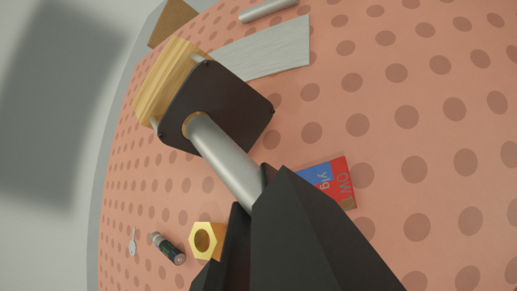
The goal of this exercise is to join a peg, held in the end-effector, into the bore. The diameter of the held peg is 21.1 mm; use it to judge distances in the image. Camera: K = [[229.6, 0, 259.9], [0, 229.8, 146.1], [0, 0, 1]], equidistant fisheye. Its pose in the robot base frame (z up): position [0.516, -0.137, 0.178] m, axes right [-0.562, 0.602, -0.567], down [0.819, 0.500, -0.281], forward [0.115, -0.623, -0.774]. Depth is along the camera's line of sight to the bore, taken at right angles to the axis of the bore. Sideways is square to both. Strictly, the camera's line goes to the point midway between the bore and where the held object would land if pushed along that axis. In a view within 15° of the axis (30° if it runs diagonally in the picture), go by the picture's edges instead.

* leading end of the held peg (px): (198, 127)
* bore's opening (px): (197, 126)
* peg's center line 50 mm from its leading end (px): (234, 167)
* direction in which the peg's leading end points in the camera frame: [-0.59, -0.52, 0.62]
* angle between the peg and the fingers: 45 deg
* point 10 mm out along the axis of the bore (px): (203, 133)
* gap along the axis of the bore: 0.2 mm
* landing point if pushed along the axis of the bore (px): (198, 127)
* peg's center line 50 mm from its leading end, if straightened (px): (234, 167)
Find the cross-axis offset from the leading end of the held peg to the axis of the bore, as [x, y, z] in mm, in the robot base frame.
[0.2, 0.0, 1.0]
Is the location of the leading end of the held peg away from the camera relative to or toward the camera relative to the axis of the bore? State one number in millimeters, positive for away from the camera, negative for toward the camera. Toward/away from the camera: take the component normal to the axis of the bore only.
0.9
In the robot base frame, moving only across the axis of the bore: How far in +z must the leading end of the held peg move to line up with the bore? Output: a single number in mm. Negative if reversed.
1.0
